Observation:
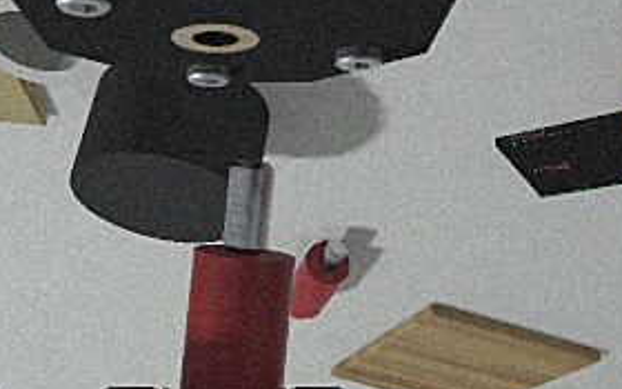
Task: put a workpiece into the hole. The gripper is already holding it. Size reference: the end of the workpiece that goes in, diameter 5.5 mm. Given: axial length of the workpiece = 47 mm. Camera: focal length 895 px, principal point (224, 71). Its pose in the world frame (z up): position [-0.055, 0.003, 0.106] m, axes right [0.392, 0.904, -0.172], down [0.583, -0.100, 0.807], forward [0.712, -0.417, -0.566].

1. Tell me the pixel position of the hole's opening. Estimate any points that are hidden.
(215, 38)
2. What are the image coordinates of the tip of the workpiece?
(253, 161)
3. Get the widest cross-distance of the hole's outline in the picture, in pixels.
48
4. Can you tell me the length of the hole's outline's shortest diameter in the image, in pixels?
15
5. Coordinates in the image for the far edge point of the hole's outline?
(215, 46)
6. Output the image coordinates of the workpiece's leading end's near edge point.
(253, 161)
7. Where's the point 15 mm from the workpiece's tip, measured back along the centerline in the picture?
(241, 286)
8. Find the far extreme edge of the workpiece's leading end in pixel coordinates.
(253, 160)
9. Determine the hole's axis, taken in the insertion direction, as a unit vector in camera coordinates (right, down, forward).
[0.03, -0.96, 0.29]
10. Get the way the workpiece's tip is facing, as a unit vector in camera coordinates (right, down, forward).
[0.10, -0.99, 0.07]
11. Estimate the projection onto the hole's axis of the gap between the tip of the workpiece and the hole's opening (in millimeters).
14.8
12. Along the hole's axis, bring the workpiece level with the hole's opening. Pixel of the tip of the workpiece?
(255, 45)
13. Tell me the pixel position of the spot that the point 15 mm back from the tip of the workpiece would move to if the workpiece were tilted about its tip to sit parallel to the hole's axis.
(251, 288)
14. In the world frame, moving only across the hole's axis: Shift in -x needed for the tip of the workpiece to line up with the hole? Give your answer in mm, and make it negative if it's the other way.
4.0
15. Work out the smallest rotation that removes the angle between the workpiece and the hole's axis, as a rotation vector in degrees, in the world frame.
[-9, -10, 3]
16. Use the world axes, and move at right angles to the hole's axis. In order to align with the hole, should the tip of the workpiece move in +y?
no
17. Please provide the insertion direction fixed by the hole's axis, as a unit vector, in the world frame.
[-0.34, 0.00, -0.94]
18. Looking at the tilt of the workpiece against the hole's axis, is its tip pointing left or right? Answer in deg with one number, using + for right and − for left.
4
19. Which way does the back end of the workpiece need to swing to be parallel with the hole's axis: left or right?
right
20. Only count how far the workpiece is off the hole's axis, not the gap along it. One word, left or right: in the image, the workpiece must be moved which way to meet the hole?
left
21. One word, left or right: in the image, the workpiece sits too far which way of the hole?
right
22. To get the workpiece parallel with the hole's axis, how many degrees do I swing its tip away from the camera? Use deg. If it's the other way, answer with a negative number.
13
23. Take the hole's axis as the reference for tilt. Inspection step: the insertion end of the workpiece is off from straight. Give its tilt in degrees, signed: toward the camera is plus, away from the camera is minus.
13°
